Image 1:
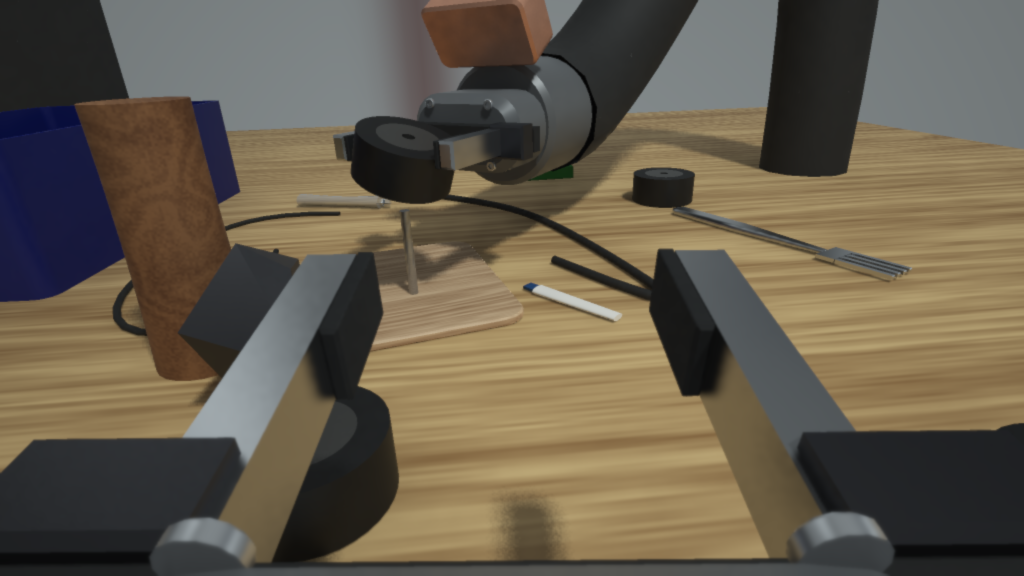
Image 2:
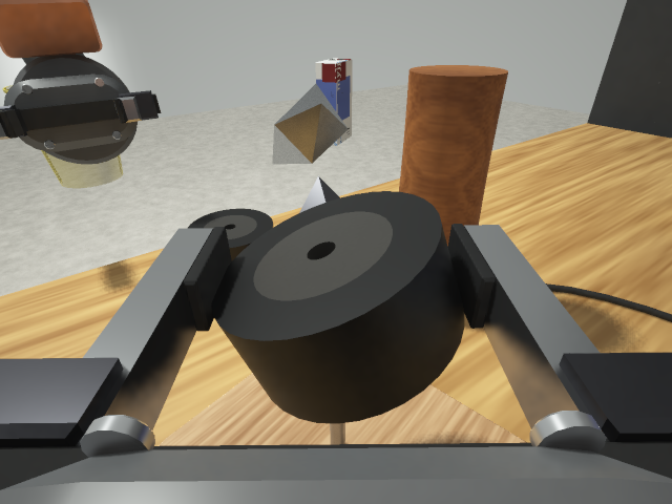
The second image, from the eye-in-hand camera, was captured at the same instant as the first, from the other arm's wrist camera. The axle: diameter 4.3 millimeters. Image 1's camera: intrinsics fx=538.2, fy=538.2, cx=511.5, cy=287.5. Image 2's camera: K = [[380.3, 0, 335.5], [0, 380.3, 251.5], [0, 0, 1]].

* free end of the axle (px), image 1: (404, 210)
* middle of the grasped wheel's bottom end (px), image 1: (401, 180)
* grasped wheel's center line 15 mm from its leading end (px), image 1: (406, 148)
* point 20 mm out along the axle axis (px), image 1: (399, 164)
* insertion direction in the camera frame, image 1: [0.03, 0.92, 0.40]
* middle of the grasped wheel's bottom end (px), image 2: (357, 329)
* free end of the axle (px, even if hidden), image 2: (336, 350)
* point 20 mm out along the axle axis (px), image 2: (335, 282)
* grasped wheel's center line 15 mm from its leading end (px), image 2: (331, 273)
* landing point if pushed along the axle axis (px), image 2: (356, 368)
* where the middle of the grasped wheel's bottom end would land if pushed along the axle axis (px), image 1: (404, 206)
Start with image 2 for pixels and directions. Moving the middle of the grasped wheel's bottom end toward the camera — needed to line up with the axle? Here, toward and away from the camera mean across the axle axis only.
no
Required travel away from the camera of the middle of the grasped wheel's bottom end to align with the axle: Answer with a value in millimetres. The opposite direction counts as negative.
5.5
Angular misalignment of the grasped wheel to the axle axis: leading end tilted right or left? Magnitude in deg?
19.9° right
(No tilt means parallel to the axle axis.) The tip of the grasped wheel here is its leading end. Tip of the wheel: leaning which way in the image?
Right
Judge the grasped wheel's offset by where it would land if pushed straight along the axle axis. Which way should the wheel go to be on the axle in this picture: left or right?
left
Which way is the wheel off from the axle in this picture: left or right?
right
